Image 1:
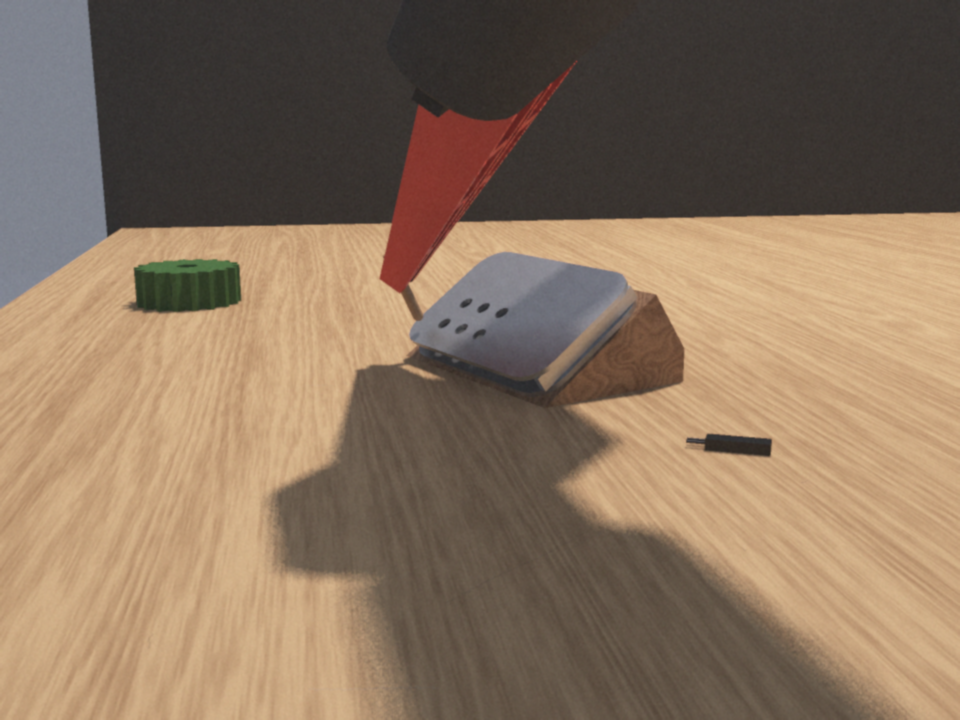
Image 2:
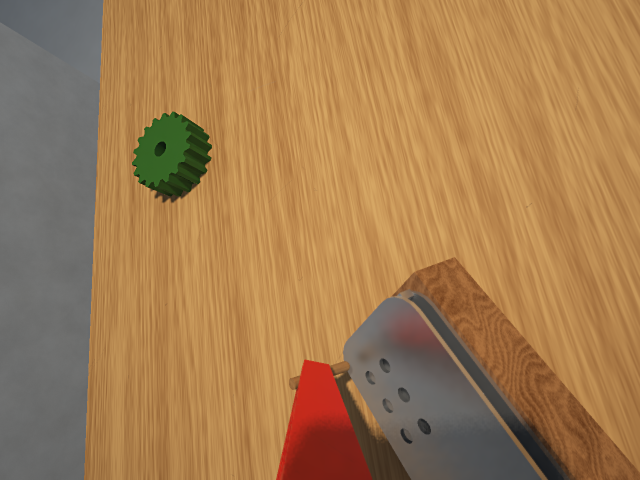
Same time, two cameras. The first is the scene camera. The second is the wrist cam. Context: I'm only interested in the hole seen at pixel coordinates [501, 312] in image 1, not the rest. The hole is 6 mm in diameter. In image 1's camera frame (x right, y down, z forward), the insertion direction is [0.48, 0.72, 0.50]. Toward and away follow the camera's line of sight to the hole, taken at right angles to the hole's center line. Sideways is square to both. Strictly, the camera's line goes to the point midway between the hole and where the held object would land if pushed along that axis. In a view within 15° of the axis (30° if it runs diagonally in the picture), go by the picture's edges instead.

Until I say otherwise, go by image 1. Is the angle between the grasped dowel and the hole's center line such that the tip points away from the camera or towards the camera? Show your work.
Tip at (420, 320)
10 mm back along its center line: (409, 299)
If it were straight, that would be at (407, 301)
The difference has a component of 1.4 px away from the camera
At about 1.07 px/mm, that's 1.4 / 1.07 = 1.3 mm
Its tail end leans asin(1.3 / 10) = 7° that way, so its tip points towards the camera
So: Towards
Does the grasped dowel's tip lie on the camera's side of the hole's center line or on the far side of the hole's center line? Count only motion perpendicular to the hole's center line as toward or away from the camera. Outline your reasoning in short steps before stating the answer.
Image 1: tip at (420, 320), hole at (501, 312)
Image 2: tip at (348, 365), hole at (424, 426)
Let g be the gap along the axis, d the offset away from image 1's camera, and s the offset to the right in image 1
s ≈ -28.3 mm
In image 1 it looks 14.8 mm out along the axis: 0.88 g + 0.47 d + 0.02 s = 14.8
In image 2 it looks -36.0 mm across the axis (down is positive): -0.89 d + 0.45 s = -36.0
Solving: g = 3.5 mm, d = 26.1 mm
So: Far side
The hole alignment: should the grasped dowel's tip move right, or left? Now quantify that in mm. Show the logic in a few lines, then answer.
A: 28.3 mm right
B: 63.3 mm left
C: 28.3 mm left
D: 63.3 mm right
Tip at (420, 320), hole at (501, 312)
Gap along the axis ≈ 3.4 mm
Pushed straight in, it lands at (424, 326)
Its miss has a component of 71.9 px left
Scale that way ≈ 2.54 px/mm
Offset = 71.9 / 2.54 = 28.3 mm
So: A
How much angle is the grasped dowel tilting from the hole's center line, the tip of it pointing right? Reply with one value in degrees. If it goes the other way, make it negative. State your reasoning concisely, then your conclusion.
Tip at (420, 320)
10 mm back along its center line: (409, 299)
If it were straight, that would be at (407, 301)
The difference has a component of 3.1 px right
At about 2.5 px/mm, that's 3.1 / 2.5 = 1.2 mm
Its tail end leans asin(1.2 / 10) = 7° that way, so its tip points left
So: -7
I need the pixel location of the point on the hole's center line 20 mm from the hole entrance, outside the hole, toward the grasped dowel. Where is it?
(476, 272)
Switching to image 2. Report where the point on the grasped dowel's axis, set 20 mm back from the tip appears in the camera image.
(313, 376)
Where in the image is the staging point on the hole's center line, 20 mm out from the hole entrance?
(387, 454)
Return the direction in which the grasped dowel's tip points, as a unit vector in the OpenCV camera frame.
[0.75, -0.01, 0.66]
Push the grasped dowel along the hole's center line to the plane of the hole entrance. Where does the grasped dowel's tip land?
(354, 362)
